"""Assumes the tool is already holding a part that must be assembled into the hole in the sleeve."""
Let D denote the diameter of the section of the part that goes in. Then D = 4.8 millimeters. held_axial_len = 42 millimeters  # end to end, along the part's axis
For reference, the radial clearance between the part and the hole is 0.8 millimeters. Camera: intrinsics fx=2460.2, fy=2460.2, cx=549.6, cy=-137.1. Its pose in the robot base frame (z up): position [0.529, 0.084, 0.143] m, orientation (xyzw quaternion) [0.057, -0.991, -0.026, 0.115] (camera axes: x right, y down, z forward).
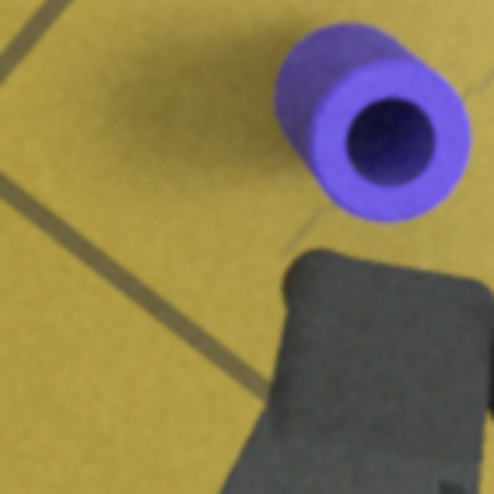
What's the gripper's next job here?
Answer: Swing the part's back end 11.0° to the left and 5.4° toward the bottom of the picture, pivoting on its tip. Move the part 8.2 mm to the right and 4.7 mm toward the top of the picture. Then guide it straight in.
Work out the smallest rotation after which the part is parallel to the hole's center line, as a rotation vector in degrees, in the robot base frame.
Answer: [-7, 10, 0]
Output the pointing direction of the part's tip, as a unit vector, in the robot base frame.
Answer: [0.18, 0.12, -0.98]
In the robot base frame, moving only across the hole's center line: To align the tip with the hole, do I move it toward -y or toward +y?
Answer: -y
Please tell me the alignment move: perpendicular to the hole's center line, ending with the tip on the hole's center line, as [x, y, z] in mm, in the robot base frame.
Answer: [-7.5, -5.7, 0.0]
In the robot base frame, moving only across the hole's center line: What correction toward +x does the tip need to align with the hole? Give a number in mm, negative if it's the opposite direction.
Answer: -7.5
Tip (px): (318, 287)
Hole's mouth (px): (391, 142)
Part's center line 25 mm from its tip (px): (473, 346)
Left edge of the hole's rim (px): (345, 144)
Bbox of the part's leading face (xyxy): [281, 247, 355, 326]
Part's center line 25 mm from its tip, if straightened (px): (384, 400)
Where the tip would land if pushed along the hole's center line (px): (275, 213)
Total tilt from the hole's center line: 12.3°
